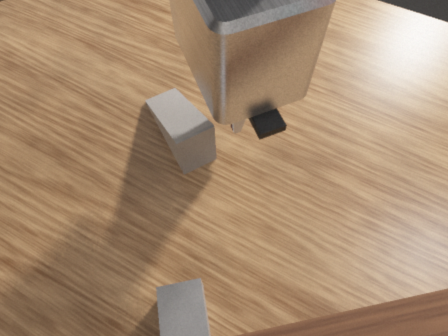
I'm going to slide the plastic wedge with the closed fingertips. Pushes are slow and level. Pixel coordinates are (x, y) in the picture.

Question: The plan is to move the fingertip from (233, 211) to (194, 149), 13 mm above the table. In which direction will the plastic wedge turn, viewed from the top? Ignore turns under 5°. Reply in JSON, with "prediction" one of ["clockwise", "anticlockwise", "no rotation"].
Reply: {"prediction": "no rotation"}
